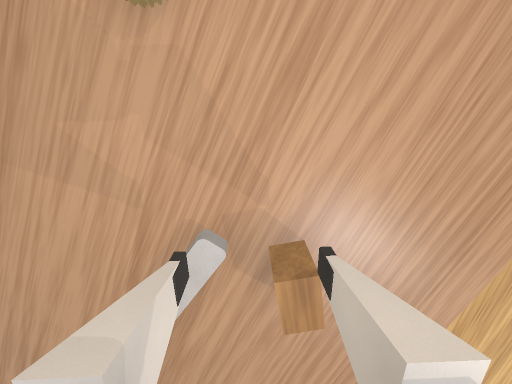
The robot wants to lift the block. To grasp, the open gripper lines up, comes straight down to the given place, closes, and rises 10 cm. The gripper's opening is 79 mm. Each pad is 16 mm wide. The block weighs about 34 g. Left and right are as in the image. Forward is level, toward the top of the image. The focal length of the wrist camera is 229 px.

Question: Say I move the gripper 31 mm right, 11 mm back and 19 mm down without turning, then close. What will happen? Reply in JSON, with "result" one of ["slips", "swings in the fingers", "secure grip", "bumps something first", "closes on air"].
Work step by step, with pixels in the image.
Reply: Open fingertips: [241, 260] and [353, 257]
Their height above the table: 24 mm
Way in: clear.
The fingers overlap it by 19 mm from their tips.
Width at the pads: 29 mm
Once gripped, the pads press on it head-on.
Weight: about 34 g
Center of mass: [294, 284], 21 mm horizontally from the middle of where it's gripped
The pads can hold that.
Answer: {"result": "secure grip"}

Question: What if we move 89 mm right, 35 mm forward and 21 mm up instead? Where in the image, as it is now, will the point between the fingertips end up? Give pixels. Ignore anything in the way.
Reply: [438, 223]

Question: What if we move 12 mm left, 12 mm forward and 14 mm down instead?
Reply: [234, 234]

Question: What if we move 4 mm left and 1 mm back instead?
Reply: [247, 264]
